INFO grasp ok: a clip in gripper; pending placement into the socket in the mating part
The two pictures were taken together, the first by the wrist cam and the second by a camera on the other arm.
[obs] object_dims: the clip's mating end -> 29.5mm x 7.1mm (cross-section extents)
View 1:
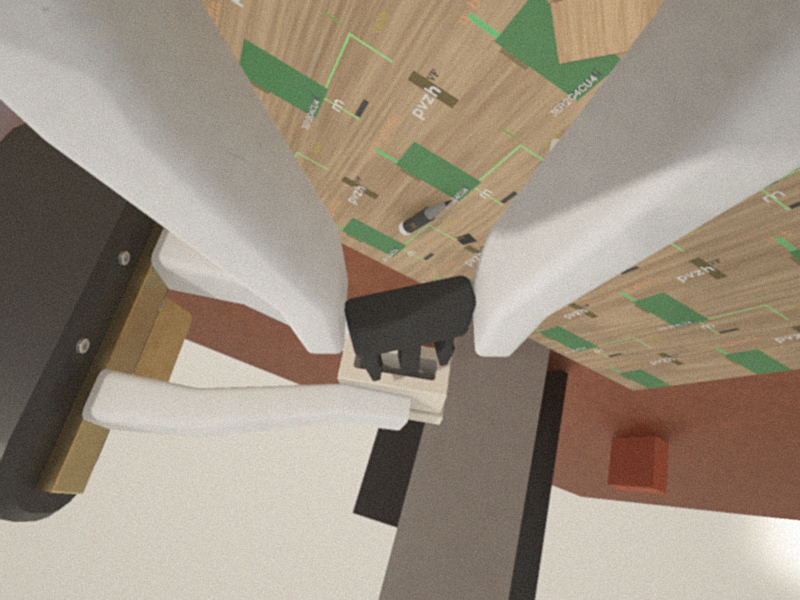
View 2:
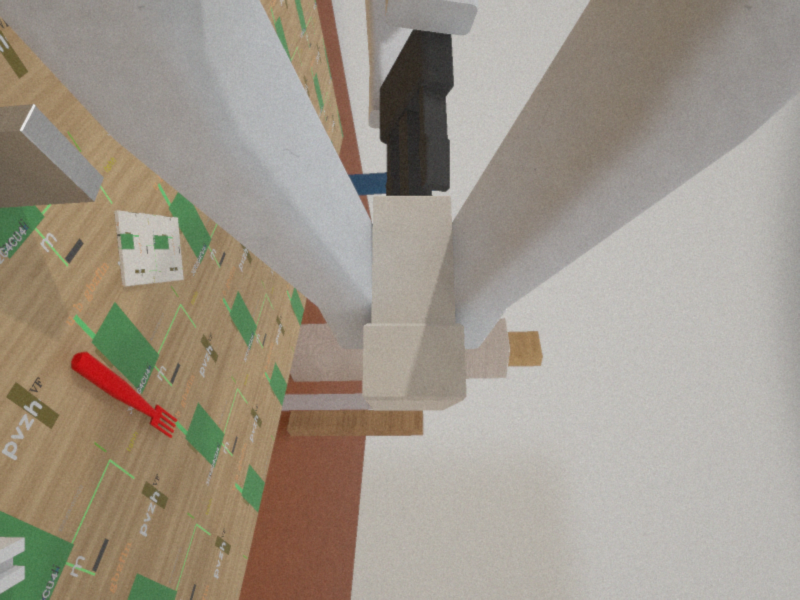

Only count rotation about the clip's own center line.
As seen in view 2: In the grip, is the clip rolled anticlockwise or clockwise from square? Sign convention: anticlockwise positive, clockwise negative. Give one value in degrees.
-14

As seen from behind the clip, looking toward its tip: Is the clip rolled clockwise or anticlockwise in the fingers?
Anticlockwise

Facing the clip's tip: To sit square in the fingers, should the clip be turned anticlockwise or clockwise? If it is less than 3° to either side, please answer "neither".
Anticlockwise

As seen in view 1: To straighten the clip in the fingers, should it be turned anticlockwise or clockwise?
Clockwise

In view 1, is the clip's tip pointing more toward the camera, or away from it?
Away
